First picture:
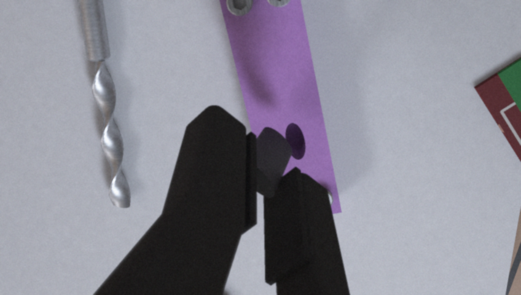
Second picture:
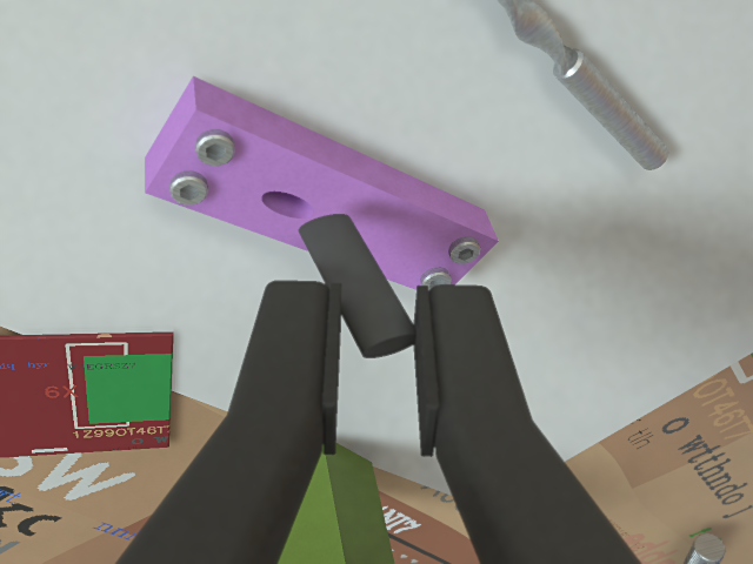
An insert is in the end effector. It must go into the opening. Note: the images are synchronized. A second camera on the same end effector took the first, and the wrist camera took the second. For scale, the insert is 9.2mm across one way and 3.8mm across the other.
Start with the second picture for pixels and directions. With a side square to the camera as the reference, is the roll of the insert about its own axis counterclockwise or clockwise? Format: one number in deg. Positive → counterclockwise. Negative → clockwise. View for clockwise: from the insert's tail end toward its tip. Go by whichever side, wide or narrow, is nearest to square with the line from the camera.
-21
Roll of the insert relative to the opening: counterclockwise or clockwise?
Counterclockwise
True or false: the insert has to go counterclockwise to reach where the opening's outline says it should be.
False.
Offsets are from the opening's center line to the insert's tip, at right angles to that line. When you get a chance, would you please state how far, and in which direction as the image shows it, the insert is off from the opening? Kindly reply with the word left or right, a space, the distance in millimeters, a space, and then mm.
right 5.3 mm
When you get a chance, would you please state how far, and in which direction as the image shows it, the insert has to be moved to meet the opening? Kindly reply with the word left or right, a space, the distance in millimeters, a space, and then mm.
left 5.3 mm
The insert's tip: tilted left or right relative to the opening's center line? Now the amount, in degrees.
11 deg left
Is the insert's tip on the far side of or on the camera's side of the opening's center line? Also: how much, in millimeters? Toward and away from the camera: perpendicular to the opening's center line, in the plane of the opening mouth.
0.4 mm to the camera's side
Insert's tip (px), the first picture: (277, 141)
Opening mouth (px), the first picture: (295, 141)
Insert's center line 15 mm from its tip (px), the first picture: (267, 159)
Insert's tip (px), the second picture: (324, 224)
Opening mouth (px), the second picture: (288, 205)
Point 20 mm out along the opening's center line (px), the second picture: (304, 289)
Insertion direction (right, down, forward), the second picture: [-0.20, -0.72, 0.66]
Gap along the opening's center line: 7.0 mm
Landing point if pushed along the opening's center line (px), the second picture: (318, 197)
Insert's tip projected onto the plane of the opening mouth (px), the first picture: (277, 131)
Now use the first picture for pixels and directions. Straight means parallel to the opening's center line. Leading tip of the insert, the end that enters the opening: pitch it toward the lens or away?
Toward the lens
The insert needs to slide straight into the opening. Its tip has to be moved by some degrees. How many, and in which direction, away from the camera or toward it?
7 degrees, toward the camera.
